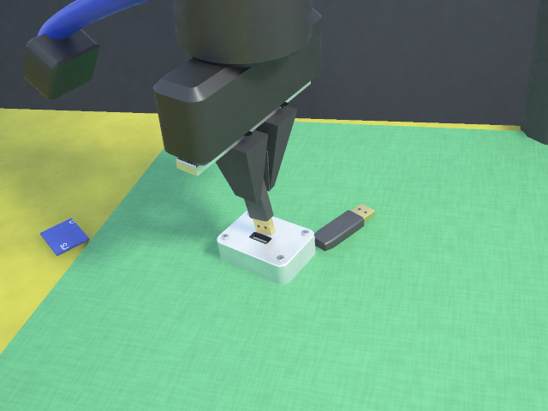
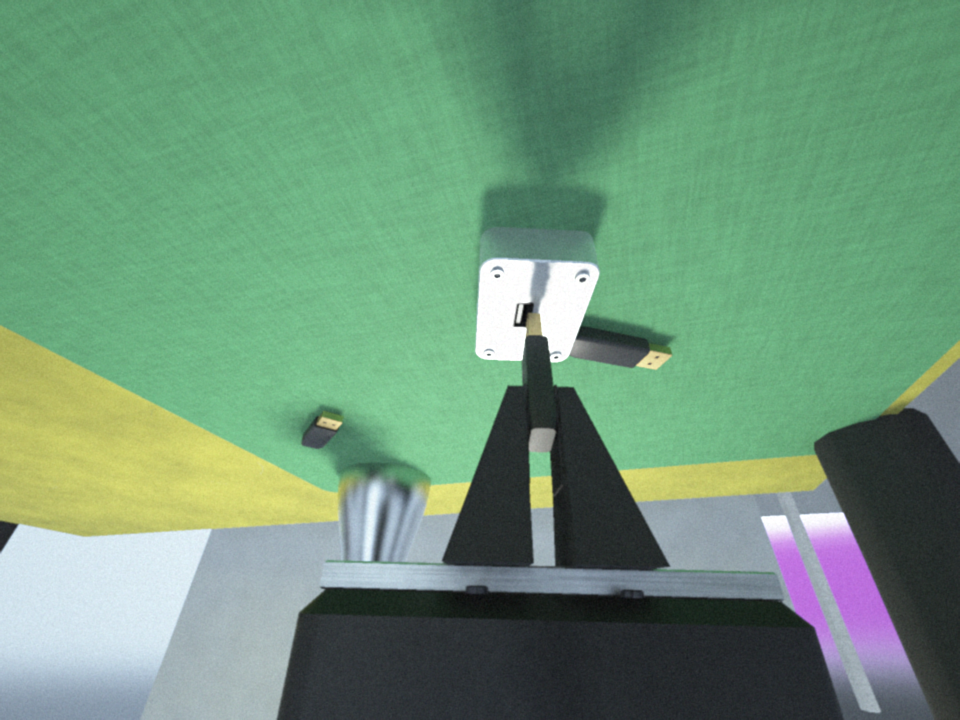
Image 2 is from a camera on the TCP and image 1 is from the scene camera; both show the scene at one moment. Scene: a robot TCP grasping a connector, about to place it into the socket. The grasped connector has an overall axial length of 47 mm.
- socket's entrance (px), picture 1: x=260, y=237
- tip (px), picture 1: x=266, y=232
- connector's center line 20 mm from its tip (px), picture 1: x=258, y=205
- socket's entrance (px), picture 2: x=522, y=315
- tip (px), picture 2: x=532, y=325
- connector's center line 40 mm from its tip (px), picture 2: x=539, y=420
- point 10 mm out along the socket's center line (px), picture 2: x=523, y=338
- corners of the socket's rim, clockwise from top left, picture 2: x=517, y=303, x=532, y=303, x=527, y=327, x=513, y=326
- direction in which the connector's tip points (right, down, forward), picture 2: [0.04, -0.74, 0.68]
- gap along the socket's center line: 2.6 mm
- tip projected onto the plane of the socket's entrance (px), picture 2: x=532, y=319
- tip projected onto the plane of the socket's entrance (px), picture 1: x=266, y=235
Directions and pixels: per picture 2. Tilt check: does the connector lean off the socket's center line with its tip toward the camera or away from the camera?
away
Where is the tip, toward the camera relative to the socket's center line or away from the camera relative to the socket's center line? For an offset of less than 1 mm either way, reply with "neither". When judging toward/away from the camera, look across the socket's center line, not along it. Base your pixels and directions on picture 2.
away
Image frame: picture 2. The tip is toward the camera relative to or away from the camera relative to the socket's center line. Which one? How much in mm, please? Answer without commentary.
away, 2.7 mm
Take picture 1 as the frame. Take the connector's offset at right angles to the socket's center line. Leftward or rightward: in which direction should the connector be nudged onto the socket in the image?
Leftward
